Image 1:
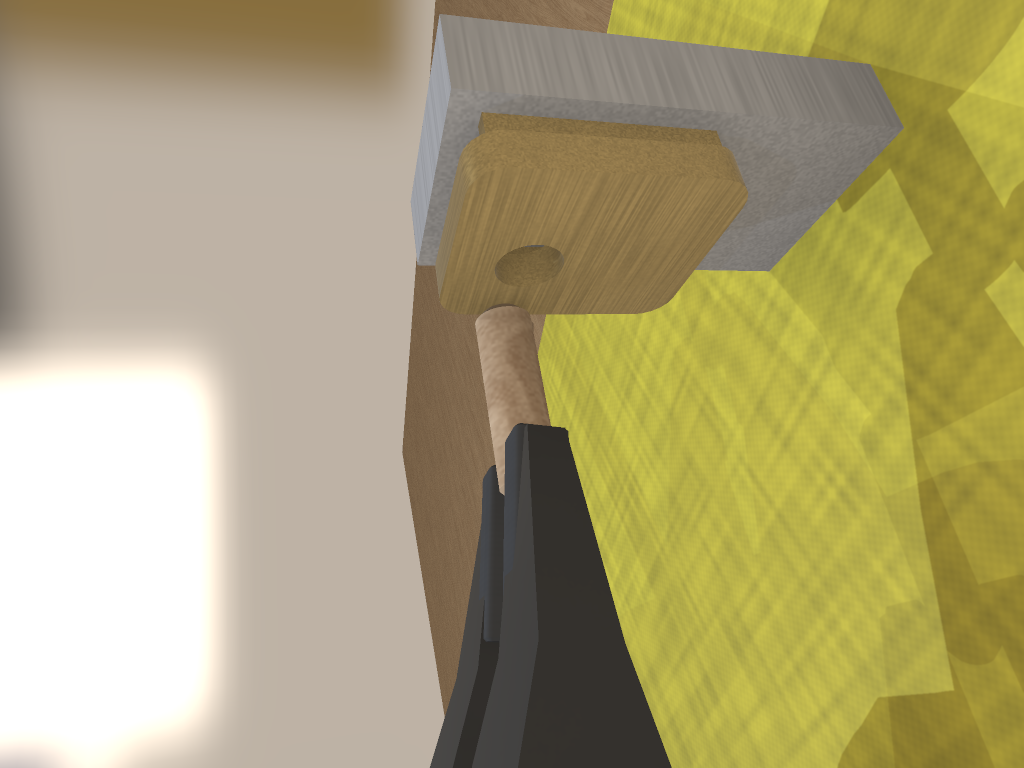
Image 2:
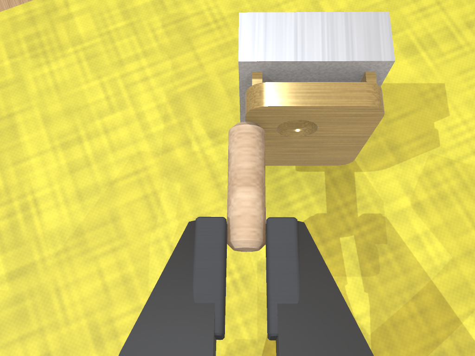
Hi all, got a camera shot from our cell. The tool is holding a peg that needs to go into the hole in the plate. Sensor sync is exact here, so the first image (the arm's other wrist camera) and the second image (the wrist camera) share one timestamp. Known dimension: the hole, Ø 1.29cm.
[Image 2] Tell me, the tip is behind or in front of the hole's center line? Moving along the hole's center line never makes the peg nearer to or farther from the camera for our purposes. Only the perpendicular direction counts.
in front
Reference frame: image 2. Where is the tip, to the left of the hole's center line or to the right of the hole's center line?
left
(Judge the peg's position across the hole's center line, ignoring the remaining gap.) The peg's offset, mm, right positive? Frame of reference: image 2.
-15.7 mm
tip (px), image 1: (501, 313)
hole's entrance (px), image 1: (529, 266)
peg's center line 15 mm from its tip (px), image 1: (512, 380)
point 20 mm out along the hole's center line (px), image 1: (548, 363)
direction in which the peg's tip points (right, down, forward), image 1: [-0.15, -0.89, 0.42]
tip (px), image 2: (246, 127)
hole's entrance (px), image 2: (297, 128)
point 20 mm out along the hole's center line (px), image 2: (299, 189)
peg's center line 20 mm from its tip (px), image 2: (246, 188)
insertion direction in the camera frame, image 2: [0.01, -0.95, 0.31]
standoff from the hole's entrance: 0.2 mm
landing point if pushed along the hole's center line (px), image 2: (246, 126)
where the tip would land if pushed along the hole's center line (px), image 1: (501, 313)
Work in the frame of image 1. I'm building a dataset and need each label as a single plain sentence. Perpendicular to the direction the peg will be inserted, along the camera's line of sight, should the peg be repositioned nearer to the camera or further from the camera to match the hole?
It should be repositioned nearer to the camera.
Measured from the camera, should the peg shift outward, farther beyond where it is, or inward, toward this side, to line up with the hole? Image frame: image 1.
Inward
